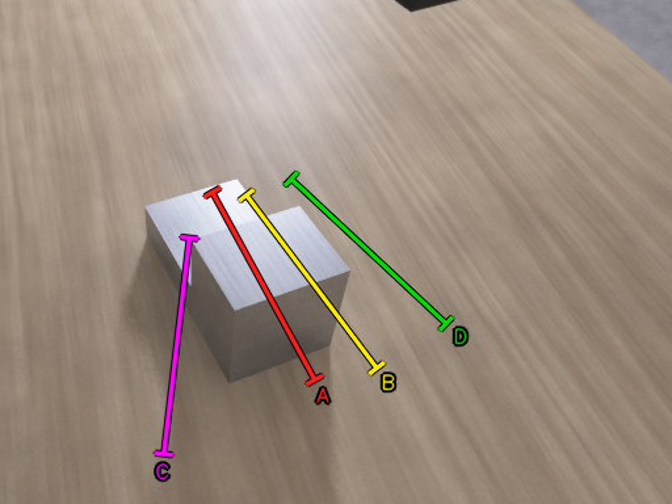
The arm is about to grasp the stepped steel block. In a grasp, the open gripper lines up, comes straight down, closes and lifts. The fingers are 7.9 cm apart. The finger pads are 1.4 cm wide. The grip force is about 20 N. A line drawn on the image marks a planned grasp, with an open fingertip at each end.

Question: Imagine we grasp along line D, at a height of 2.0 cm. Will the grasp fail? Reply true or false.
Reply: true
